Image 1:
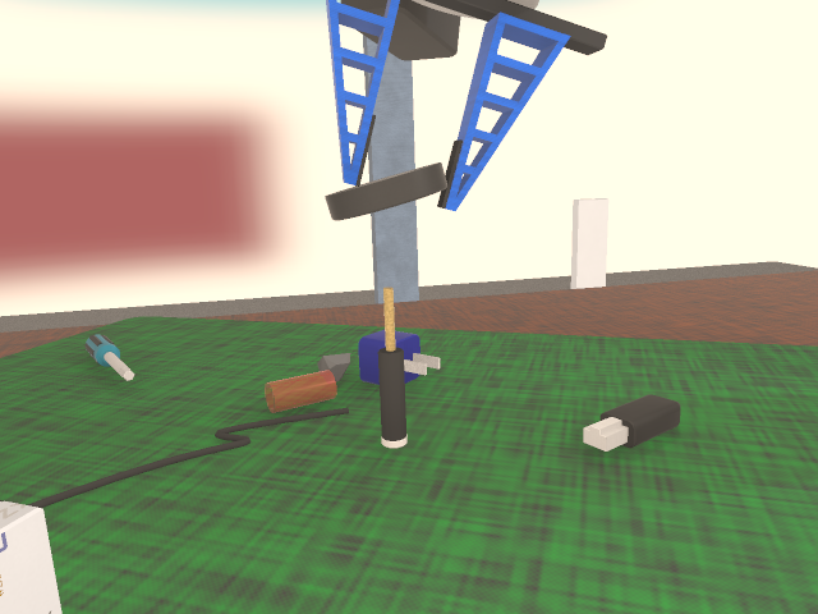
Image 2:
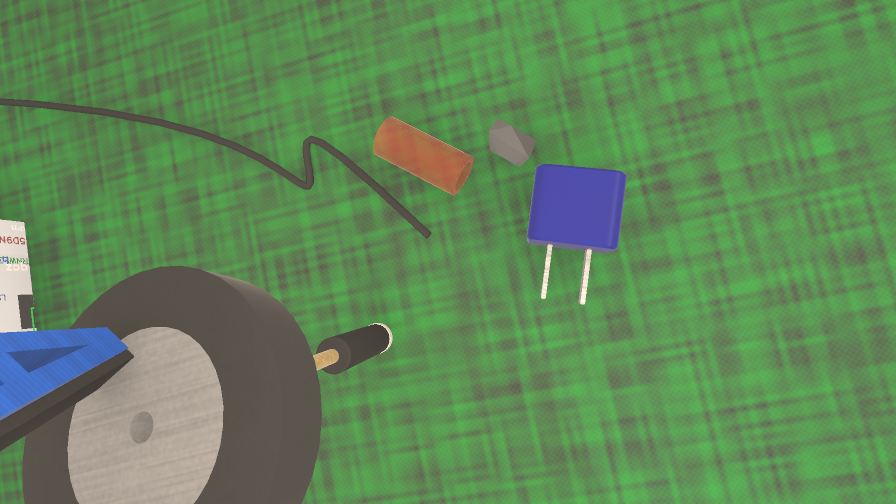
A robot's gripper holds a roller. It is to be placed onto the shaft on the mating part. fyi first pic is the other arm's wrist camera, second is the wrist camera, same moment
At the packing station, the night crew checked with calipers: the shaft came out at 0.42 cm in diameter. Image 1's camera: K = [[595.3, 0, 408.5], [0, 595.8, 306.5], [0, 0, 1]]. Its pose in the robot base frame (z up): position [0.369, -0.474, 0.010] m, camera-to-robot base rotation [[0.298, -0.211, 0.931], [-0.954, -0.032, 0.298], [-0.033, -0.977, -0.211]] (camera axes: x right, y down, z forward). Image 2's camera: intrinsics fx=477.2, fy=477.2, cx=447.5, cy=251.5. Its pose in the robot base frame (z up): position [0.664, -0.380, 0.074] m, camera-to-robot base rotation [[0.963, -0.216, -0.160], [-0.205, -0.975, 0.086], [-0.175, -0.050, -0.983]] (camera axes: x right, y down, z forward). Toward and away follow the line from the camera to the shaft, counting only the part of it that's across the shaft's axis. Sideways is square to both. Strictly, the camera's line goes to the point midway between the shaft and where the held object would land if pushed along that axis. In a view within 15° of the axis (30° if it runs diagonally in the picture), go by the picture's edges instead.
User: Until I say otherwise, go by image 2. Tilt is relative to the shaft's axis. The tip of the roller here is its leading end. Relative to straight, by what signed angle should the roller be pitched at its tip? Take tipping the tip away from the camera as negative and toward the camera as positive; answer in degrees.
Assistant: -3°

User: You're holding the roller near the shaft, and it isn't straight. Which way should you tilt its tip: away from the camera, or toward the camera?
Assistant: away

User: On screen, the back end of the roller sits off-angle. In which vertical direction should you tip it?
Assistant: Down

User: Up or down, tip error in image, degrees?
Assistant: Down 14°

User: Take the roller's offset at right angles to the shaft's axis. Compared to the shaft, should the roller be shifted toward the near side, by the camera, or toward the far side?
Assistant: Toward the far side, 2.2 mm.

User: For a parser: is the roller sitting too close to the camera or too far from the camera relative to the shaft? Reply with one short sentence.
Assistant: It is too close to the camera.

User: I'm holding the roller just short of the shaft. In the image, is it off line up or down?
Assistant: down
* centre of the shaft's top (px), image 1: (388, 287)
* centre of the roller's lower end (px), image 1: (390, 203)
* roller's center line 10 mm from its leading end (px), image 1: (383, 180)
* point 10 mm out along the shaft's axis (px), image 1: (387, 264)
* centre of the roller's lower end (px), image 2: (196, 421)
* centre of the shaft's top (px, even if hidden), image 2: (286, 374)
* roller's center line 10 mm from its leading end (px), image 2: (143, 427)
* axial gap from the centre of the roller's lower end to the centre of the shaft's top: 34.6 mm
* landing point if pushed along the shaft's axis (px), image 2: (296, 378)
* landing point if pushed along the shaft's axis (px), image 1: (393, 286)

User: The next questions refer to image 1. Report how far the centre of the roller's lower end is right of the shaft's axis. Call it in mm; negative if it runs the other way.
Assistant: 2.2

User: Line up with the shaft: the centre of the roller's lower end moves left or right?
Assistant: left
